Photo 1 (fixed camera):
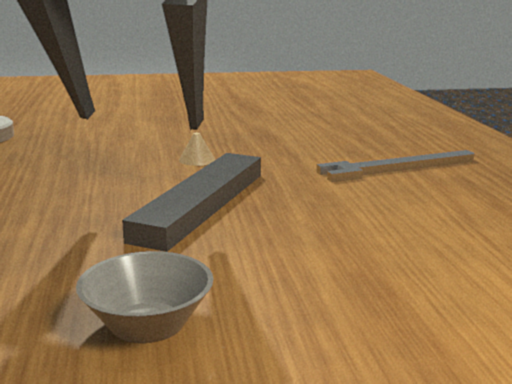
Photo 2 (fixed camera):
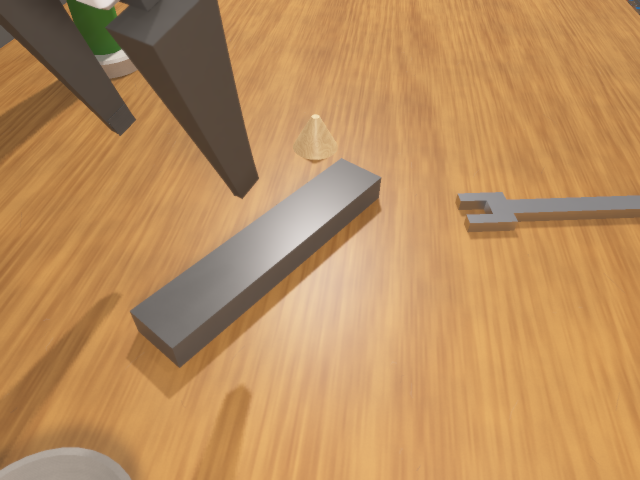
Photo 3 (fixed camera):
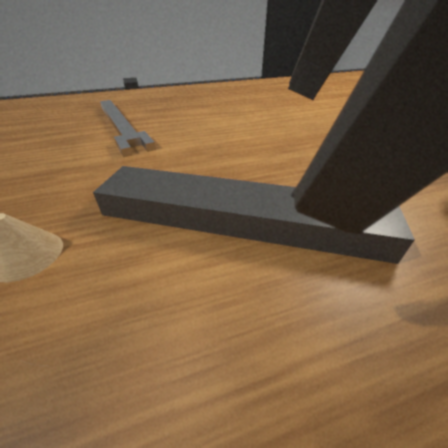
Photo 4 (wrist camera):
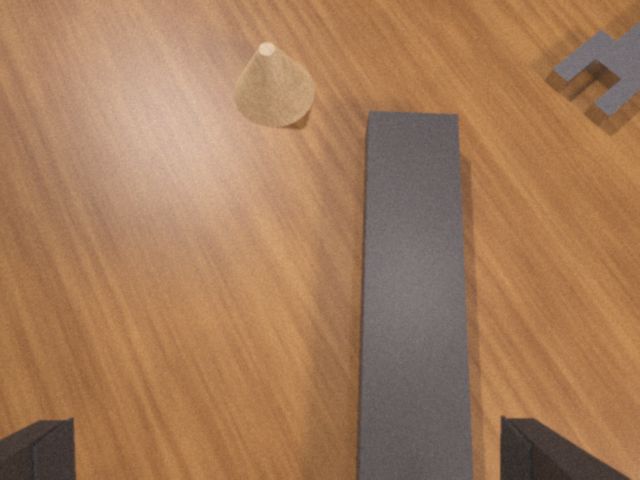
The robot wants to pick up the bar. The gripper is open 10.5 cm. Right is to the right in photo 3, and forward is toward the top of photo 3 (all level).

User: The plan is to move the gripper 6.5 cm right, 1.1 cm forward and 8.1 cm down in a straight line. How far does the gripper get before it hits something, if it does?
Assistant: All the way
